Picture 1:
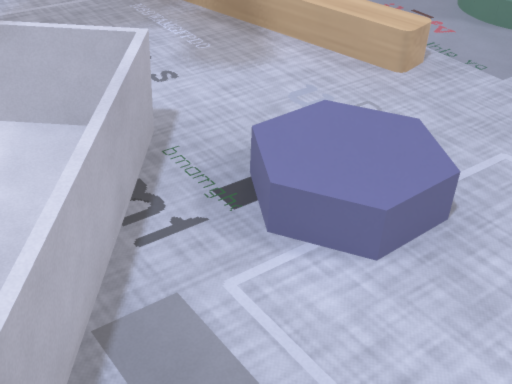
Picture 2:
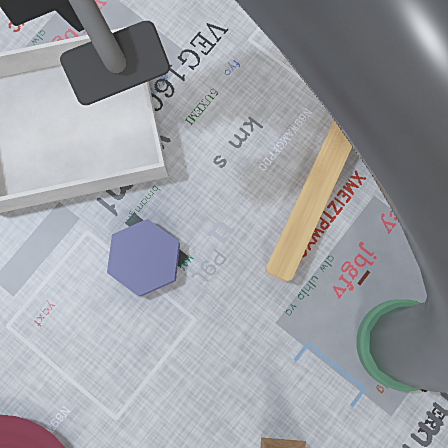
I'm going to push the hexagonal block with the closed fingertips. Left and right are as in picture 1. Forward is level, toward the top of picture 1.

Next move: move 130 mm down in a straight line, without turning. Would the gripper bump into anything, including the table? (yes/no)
no
